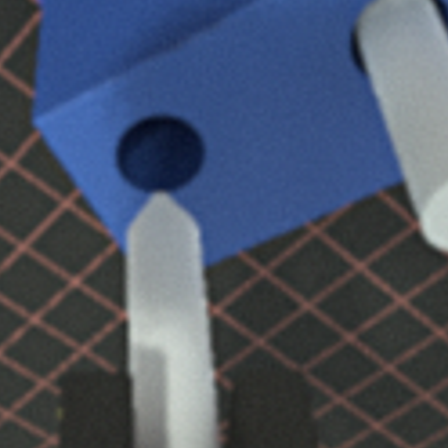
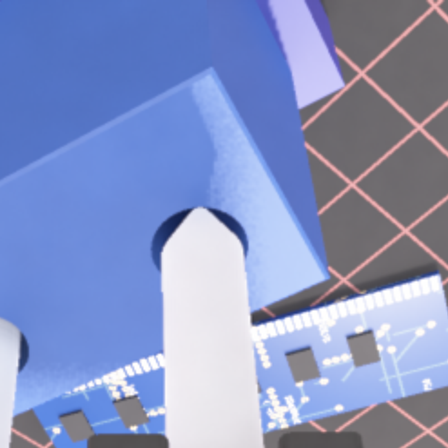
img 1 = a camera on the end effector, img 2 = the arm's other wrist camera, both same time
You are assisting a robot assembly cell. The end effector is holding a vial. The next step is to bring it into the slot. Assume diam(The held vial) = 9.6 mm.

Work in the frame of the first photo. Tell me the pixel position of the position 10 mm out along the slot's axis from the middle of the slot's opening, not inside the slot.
(162, 198)

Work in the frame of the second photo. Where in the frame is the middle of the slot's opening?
(199, 248)

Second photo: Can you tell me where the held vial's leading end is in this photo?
(199, 216)

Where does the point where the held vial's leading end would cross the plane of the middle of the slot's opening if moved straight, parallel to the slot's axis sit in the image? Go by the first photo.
(160, 192)

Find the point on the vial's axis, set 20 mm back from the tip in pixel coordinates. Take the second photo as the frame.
(206, 319)

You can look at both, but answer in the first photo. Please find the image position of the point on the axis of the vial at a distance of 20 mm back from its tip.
(166, 292)

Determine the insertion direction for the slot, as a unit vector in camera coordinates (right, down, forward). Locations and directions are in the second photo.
[0.02, -0.74, 0.68]

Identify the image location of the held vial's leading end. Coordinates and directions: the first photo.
(160, 199)

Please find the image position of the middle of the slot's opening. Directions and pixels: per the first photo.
(160, 155)

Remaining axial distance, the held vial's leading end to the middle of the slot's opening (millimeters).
1.6 mm

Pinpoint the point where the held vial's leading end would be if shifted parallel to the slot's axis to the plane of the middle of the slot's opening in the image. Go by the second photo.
(199, 208)

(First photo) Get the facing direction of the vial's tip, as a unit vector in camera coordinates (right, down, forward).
[0.02, -0.74, 0.68]

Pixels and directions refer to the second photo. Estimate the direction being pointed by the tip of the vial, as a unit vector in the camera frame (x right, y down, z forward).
[0.02, -0.74, 0.68]

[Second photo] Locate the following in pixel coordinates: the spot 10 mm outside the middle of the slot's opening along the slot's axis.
(202, 297)

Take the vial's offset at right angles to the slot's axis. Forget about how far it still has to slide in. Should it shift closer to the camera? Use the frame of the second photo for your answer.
No

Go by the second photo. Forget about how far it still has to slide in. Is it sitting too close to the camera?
Yes
